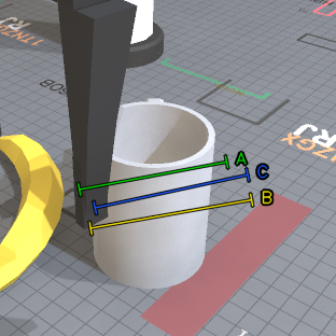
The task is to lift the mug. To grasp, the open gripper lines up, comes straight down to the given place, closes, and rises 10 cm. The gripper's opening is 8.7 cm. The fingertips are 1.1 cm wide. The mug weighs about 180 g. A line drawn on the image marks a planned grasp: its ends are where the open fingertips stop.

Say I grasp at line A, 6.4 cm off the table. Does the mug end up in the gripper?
Yes.
